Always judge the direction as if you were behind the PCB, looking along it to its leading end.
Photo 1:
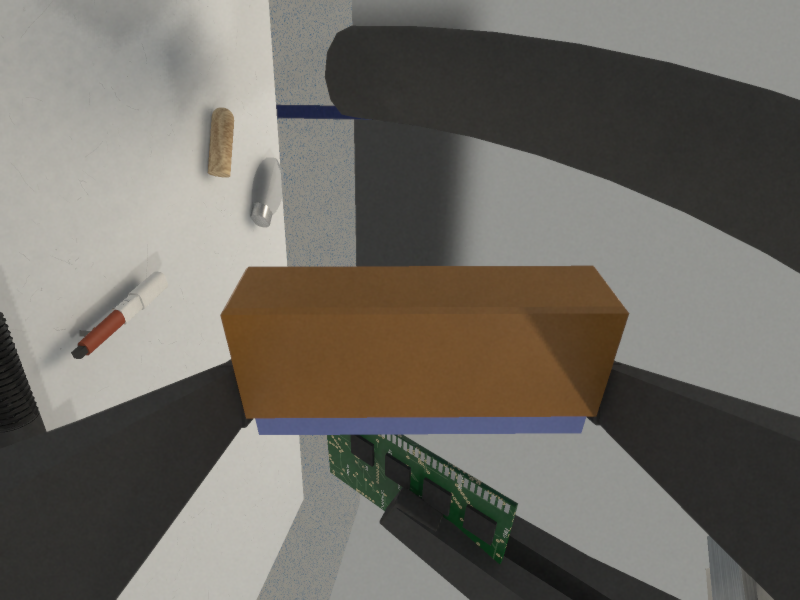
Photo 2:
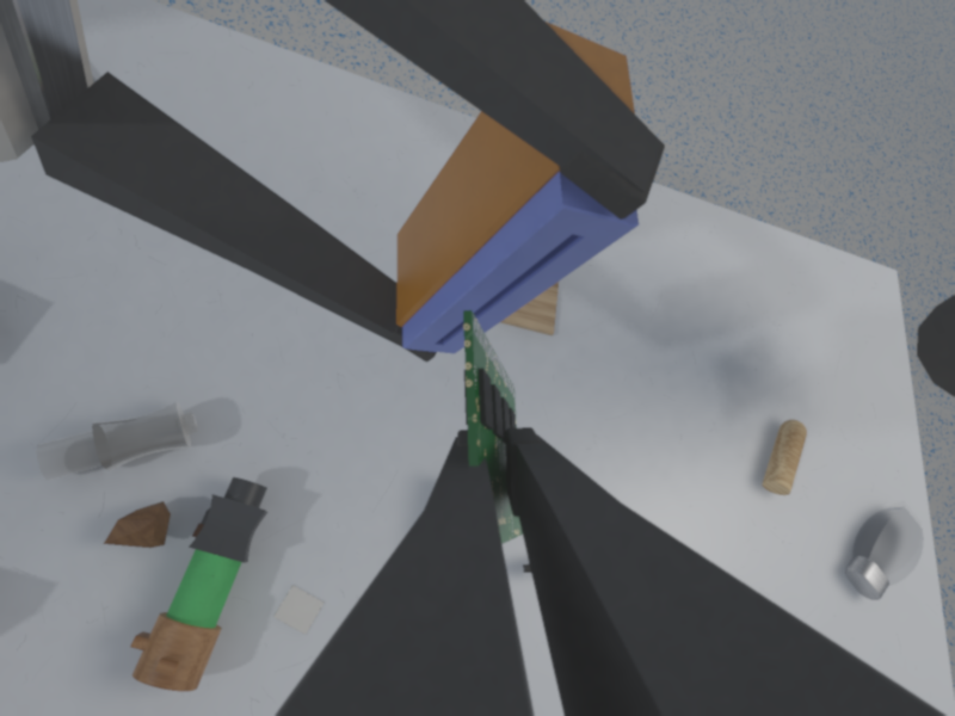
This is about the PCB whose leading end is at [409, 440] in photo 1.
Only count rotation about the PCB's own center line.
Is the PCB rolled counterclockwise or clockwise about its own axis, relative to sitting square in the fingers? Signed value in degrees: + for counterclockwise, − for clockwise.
11
